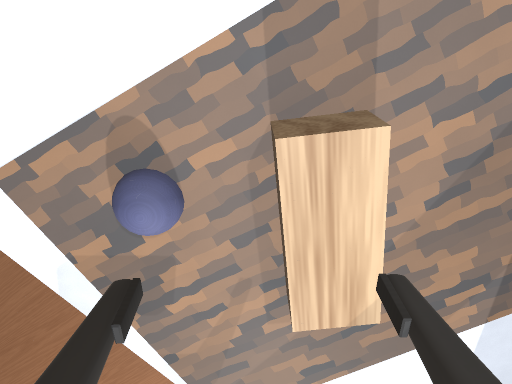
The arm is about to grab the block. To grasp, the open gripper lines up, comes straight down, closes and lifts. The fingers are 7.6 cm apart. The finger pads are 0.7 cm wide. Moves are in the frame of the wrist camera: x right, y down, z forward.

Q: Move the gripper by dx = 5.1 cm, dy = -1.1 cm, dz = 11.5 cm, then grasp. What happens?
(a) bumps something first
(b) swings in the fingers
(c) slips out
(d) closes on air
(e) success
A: e

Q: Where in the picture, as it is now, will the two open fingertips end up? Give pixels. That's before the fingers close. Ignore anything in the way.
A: [277, 221] and [392, 219]

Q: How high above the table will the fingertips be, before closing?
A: 1.9 cm

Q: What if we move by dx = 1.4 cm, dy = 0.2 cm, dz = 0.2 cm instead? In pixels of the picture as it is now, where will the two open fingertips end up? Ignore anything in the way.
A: [187, 291] and [417, 287]

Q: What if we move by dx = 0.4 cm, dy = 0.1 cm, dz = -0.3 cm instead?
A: [150, 293] and [391, 288]

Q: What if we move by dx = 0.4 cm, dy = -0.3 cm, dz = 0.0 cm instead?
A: [154, 277] and [389, 273]

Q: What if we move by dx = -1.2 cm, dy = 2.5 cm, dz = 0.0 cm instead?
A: [104, 365] and [340, 359]
